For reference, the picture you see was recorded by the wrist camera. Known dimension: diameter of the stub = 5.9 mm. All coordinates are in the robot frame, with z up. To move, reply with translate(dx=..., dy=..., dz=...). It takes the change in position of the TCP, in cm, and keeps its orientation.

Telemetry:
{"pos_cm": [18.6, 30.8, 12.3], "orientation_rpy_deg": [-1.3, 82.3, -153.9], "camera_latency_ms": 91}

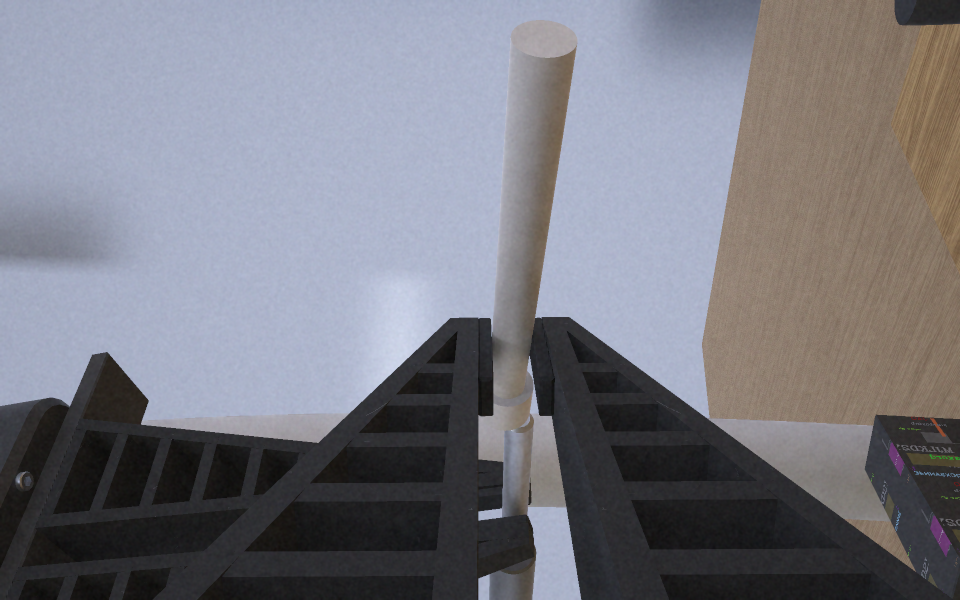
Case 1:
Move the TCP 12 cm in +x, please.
translate(dx=12.0, dy=0.0, dz=0.0)
